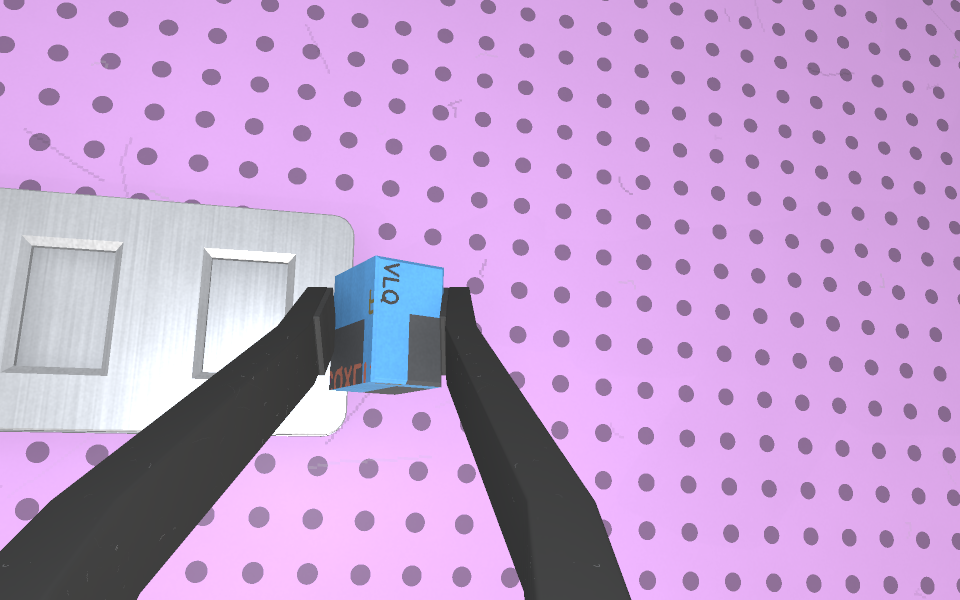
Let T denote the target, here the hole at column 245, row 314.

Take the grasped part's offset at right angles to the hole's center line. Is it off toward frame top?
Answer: No

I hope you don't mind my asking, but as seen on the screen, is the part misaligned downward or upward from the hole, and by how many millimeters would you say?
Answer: Downward, 5.3 mm

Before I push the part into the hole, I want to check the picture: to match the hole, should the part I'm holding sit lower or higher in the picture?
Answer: higher

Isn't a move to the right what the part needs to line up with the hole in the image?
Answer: No

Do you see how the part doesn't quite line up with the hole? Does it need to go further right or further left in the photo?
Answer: It needs to go further left.

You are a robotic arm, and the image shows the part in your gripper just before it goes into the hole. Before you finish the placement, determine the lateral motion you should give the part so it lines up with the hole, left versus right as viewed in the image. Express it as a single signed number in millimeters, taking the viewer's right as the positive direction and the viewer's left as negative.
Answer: -30.3 mm

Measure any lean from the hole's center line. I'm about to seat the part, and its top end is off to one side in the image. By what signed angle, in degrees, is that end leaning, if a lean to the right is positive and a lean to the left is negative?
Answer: 20.2°

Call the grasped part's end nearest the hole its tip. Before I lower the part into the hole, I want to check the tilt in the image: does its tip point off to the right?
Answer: No

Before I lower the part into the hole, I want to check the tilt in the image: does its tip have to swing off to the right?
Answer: Yes
